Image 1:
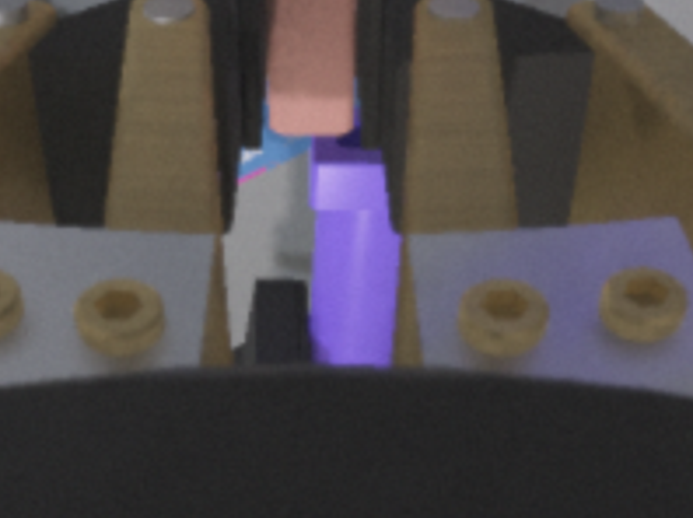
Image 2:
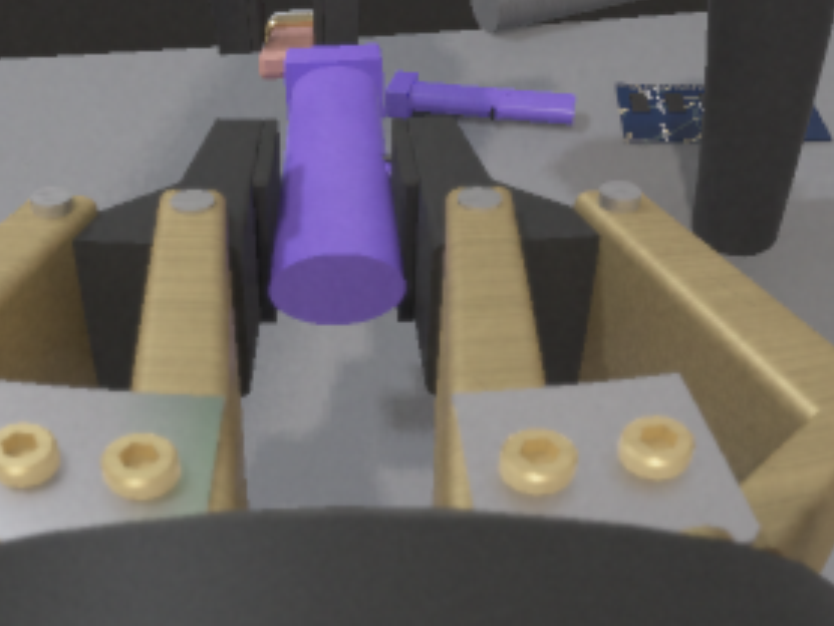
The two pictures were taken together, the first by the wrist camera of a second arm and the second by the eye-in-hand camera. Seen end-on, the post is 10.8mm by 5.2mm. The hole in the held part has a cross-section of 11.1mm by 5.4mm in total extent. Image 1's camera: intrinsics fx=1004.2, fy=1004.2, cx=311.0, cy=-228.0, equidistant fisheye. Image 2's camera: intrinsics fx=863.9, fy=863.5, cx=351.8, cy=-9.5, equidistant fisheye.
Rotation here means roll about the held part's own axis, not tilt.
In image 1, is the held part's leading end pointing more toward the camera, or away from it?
Toward
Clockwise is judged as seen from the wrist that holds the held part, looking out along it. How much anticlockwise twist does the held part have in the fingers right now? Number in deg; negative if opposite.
3
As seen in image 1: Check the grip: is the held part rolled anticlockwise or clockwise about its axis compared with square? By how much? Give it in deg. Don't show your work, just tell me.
3° clockwise
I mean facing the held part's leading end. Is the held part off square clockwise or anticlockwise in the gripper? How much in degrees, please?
3° clockwise
